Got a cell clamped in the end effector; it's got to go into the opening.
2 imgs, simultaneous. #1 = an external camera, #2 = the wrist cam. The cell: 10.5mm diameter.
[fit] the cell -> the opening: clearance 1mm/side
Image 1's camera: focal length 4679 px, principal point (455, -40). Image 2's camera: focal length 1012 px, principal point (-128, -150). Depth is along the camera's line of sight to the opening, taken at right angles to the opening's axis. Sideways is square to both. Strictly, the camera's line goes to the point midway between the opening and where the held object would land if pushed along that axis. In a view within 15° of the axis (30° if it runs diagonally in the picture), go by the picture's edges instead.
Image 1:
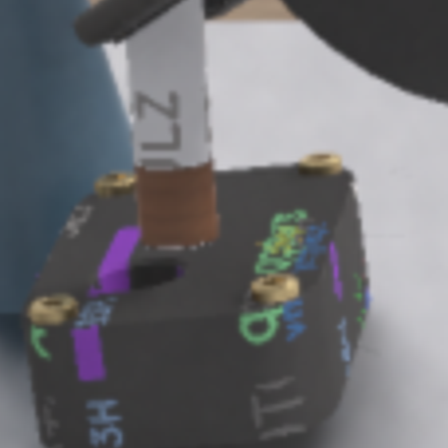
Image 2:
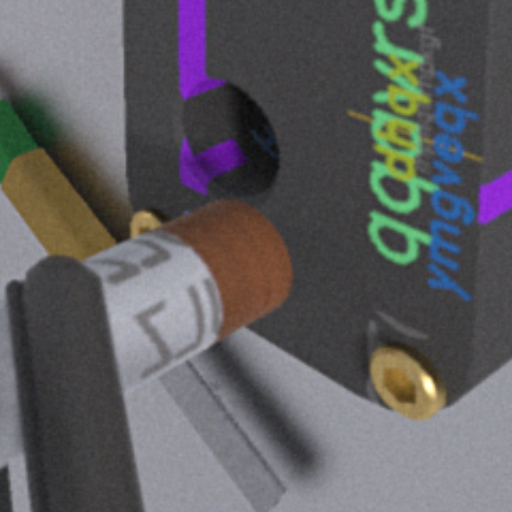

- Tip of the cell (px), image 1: (179, 240)
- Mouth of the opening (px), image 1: (137, 274)
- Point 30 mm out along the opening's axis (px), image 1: (106, 58)
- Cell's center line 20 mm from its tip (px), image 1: (168, 91)
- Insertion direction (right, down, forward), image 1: [0.12, 0.96, 0.23]
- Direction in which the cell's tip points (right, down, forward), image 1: [0.06, 0.98, 0.17]
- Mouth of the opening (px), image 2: (223, 139)
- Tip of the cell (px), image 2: (244, 253)
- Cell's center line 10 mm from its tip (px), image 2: (178, 287)
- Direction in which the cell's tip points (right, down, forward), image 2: [0.82, -0.08, 0.57]
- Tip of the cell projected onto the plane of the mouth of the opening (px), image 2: (285, 231)
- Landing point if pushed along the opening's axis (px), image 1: (185, 285)
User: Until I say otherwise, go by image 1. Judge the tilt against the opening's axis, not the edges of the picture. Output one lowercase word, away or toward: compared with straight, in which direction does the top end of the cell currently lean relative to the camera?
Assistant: away
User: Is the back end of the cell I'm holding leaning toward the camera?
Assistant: No.
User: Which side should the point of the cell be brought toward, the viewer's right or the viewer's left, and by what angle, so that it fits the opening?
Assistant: The viewer's right, 4°
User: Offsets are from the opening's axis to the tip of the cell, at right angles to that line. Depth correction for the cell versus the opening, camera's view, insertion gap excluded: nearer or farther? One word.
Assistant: farther
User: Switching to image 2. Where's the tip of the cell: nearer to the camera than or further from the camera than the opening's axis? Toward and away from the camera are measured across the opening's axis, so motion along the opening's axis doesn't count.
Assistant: Nearer
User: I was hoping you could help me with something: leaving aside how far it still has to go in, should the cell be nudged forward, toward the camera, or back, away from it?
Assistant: back
